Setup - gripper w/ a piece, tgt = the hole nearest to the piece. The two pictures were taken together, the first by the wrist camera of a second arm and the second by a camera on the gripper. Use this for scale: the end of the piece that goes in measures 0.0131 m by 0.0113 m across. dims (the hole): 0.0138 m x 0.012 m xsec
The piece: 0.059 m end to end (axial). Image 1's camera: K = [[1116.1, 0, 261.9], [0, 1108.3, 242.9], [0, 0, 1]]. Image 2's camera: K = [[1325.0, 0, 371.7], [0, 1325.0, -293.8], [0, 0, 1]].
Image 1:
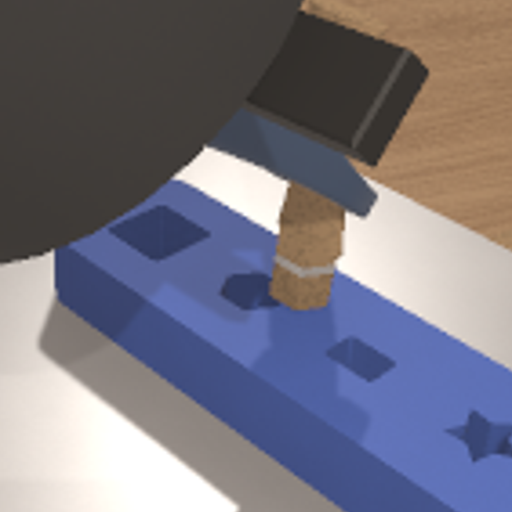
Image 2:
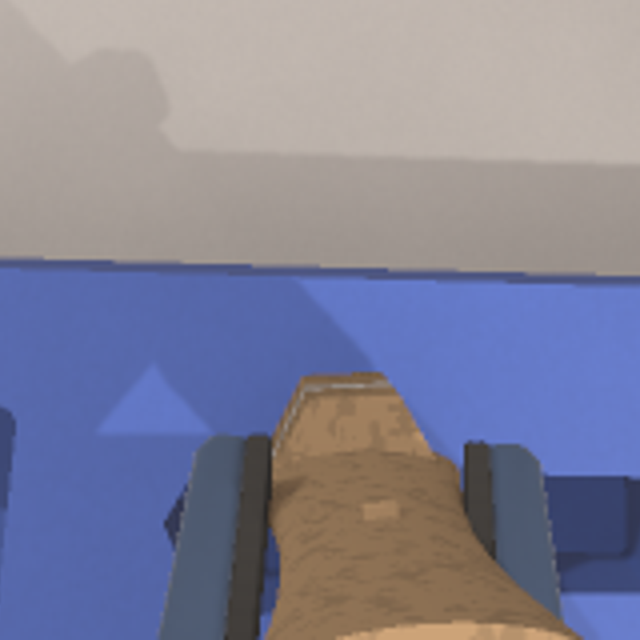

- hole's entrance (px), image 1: [253, 290]
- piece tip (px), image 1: [300, 292]
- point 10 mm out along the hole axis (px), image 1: [256, 248]
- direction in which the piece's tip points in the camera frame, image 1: [-0.12, 0.82, 0.56]
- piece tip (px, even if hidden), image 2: [343, 450]
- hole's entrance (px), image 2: [249, 525]
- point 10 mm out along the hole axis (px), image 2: [243, 558]
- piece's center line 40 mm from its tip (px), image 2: [389, 575]
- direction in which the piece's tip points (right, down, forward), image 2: [-0.08, 0.36, 0.93]
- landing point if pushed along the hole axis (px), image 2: [342, 447]
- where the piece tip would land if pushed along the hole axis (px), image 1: [299, 296]
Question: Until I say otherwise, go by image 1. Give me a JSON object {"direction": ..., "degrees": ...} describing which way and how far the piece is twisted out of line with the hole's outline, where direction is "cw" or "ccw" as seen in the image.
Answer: {"direction": "ccw", "degrees": 3}
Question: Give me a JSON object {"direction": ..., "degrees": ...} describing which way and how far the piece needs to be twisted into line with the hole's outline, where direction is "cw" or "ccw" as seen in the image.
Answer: {"direction": "cw", "degrees": 3}
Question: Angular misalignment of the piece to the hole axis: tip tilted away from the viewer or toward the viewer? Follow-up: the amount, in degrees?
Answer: away, 1°
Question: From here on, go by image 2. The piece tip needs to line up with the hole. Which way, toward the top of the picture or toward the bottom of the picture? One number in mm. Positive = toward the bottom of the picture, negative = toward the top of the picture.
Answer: 5.5
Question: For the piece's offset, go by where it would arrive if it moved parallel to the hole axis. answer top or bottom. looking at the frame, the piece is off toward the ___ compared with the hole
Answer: top
